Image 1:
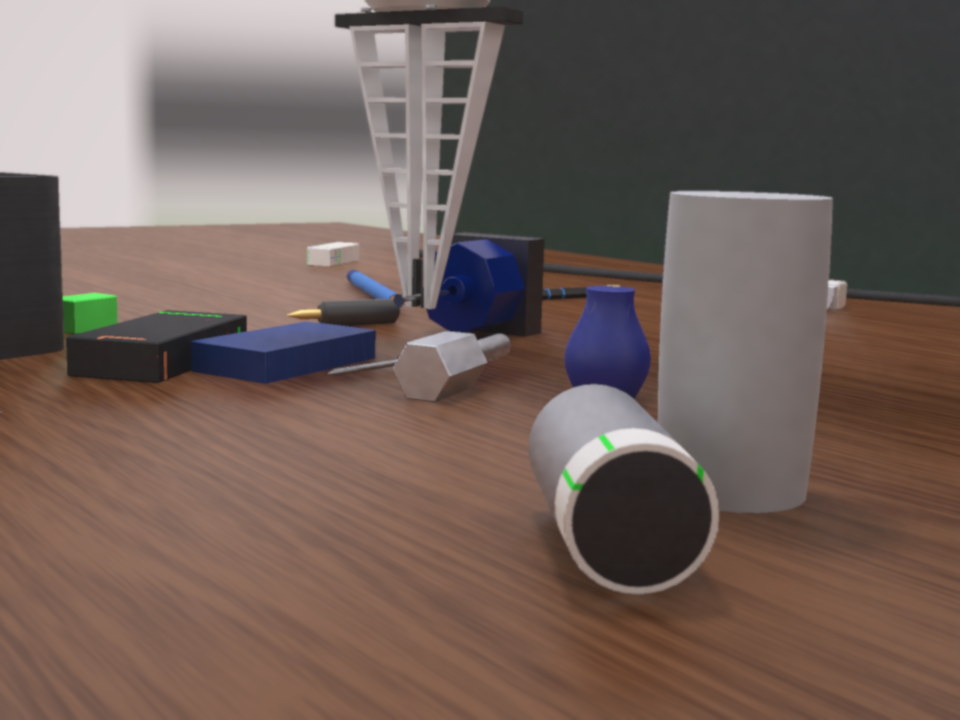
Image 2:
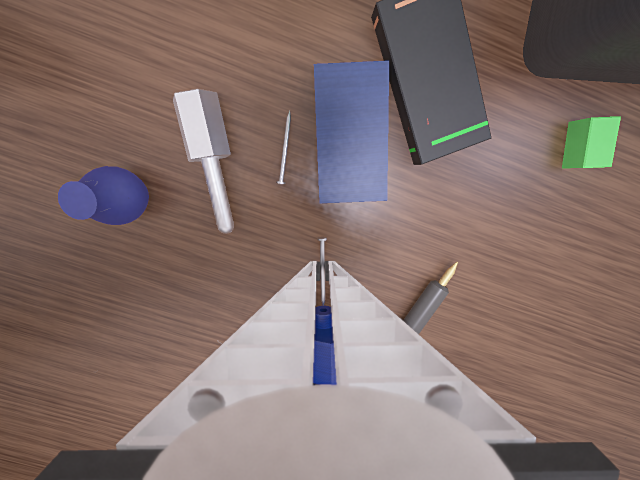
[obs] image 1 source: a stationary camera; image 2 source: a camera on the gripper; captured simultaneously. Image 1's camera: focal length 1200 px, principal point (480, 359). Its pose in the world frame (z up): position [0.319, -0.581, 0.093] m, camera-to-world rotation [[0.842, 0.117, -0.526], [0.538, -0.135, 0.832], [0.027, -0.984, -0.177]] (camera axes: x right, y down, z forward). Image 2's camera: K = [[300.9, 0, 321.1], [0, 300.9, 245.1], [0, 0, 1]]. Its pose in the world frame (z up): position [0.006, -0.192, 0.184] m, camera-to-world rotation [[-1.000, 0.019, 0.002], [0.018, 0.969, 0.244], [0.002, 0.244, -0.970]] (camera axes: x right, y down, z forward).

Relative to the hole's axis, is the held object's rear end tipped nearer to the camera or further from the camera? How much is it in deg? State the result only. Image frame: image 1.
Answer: 0°
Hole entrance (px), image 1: (452, 290)
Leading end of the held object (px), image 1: (449, 292)
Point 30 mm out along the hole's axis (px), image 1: (415, 296)
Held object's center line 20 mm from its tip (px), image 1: (425, 295)
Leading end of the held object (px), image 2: (323, 305)
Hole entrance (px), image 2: (323, 310)
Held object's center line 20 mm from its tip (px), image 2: (322, 272)
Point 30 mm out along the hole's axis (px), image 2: (322, 260)
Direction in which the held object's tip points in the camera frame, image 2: [0.02, 0.97, 0.24]
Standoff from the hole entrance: 3 mm
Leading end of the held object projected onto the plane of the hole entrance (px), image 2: (323, 309)
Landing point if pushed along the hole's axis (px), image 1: (452, 291)
